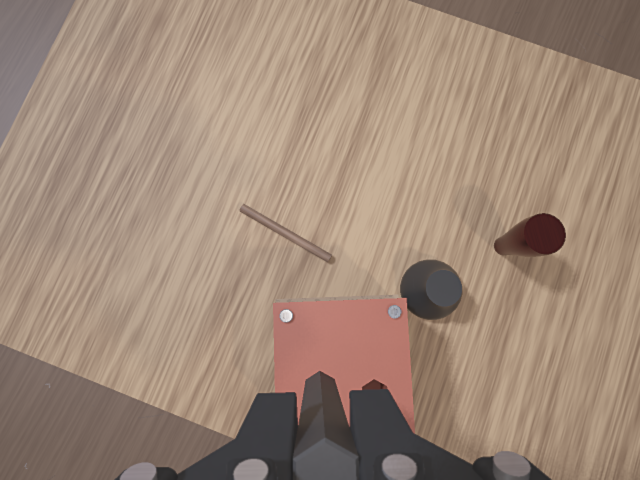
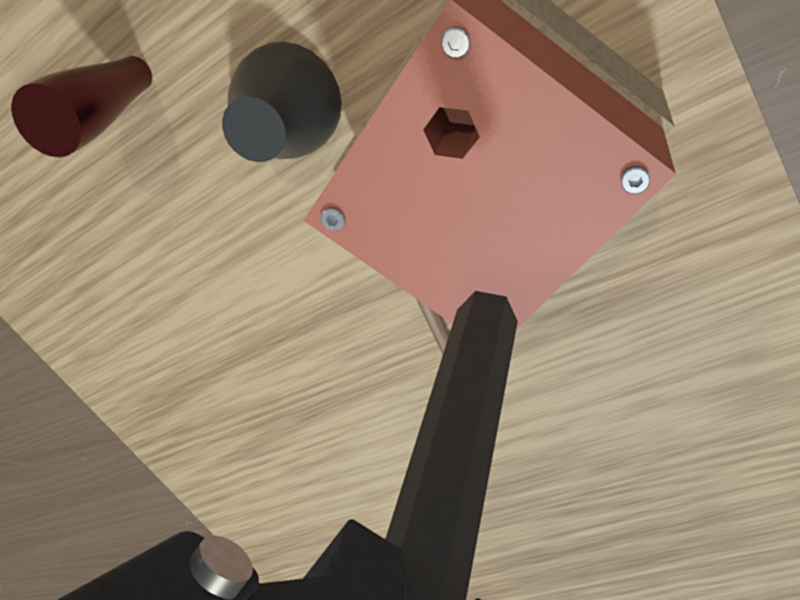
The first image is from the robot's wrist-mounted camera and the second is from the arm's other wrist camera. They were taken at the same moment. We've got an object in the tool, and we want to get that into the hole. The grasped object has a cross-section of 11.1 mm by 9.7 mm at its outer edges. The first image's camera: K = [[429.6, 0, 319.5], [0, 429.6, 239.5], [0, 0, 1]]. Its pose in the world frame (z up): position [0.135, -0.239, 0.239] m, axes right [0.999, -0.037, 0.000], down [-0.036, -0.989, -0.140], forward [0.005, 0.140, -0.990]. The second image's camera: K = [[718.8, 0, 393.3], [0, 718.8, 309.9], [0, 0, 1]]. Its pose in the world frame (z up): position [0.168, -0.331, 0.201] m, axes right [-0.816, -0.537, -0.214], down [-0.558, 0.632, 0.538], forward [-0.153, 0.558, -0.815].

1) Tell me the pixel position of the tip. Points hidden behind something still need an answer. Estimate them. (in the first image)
(320, 387)
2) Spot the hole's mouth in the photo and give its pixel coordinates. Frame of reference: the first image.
(374, 394)
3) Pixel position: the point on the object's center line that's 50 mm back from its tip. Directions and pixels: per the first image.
(322, 425)
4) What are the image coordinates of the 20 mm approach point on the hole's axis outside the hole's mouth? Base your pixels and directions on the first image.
(381, 406)
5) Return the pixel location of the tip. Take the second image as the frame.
(487, 313)
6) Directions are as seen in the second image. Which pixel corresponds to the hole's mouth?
(451, 133)
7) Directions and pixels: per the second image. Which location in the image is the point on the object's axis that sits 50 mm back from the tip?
(432, 536)
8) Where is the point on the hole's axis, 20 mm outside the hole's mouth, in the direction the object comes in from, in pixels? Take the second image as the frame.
(435, 169)
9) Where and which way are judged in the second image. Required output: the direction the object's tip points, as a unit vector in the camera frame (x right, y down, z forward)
[0.24, -0.55, 0.80]
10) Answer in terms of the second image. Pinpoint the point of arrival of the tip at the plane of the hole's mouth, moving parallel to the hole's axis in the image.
(504, 227)
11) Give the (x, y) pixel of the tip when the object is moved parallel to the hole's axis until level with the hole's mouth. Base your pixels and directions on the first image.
(320, 370)
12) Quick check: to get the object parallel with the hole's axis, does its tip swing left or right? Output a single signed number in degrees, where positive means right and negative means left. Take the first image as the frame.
+1
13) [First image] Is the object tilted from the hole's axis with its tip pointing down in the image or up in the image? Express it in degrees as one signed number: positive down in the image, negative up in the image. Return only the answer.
+2
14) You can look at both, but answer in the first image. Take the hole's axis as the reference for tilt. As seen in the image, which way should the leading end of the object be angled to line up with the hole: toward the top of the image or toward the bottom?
top
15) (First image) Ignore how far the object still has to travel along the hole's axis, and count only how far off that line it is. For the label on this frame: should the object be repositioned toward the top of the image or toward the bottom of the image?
Bottom
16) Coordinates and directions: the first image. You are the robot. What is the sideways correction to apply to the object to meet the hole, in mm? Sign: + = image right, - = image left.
+22.3 mm
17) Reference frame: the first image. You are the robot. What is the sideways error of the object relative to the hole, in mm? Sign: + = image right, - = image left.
-22.3 mm
